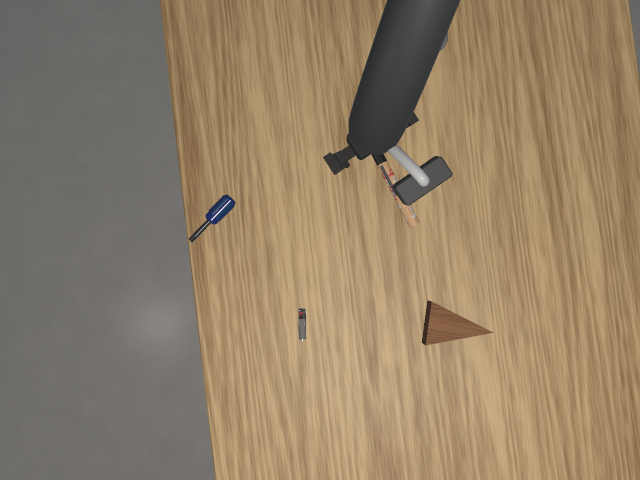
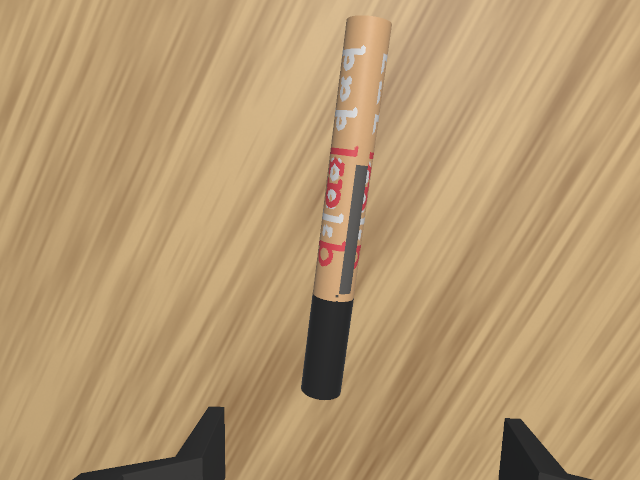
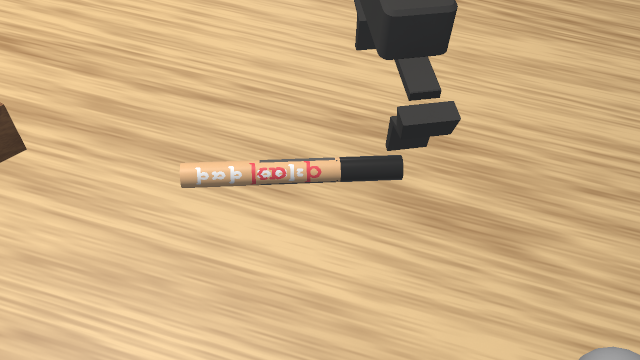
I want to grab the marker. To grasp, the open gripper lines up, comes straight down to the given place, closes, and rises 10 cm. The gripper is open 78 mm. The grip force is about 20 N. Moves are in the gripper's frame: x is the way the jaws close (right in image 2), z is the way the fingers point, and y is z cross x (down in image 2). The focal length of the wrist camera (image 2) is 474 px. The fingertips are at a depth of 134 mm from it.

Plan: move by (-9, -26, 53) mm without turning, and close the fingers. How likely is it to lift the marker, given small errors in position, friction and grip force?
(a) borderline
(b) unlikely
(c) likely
a

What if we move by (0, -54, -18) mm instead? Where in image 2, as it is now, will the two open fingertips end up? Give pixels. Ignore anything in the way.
(203, 276) and (551, 288)
